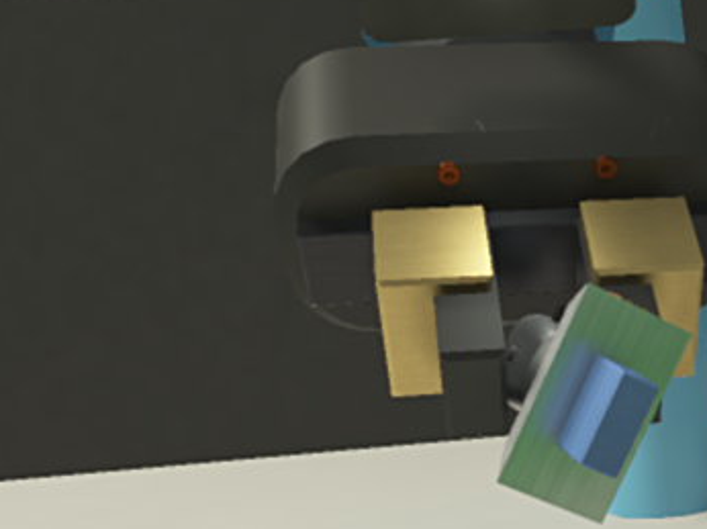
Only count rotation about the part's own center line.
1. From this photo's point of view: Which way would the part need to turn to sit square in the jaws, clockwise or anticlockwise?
anticlockwise

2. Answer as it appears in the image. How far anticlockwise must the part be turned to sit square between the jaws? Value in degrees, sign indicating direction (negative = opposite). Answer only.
29

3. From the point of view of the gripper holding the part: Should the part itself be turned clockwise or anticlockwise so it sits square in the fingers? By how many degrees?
29° clockwise

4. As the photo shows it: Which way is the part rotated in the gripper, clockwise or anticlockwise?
clockwise
